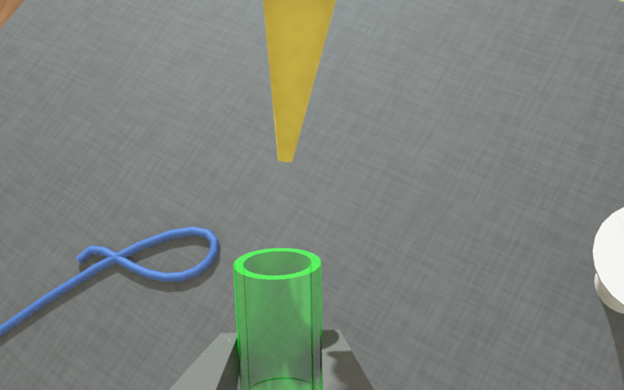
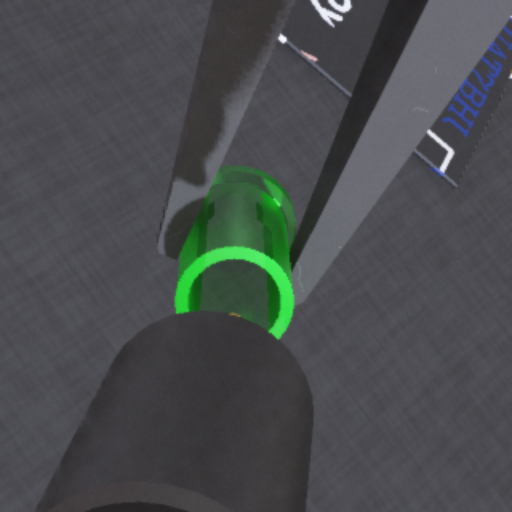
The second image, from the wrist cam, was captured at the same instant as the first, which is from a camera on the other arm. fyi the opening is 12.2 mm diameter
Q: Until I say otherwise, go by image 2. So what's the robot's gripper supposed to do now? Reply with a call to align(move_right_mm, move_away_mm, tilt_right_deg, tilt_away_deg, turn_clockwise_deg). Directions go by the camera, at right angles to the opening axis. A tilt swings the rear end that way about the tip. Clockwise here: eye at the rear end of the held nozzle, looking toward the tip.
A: align(0.1, 5.3, 5, 5, 0)
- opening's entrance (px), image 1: [277, 262]
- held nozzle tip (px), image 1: [285, 160]
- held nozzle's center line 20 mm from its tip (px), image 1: [296, 31]
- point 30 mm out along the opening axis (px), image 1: [272, 91]
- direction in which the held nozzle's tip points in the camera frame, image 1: [-0.10, 0.96, 0.28]
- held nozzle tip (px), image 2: [233, 322]
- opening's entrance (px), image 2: [234, 302]
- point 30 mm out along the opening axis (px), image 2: [233, 405]
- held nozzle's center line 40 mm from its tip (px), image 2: [191, 465]
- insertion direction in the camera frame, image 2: [0.01, -0.32, 0.95]
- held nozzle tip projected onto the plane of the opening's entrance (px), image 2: [233, 264]
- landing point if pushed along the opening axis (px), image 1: [288, 272]
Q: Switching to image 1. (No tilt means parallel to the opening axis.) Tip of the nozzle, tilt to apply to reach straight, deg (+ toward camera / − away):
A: 3°
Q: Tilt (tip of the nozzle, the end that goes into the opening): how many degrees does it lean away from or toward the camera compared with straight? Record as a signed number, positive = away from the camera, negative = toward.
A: 3°
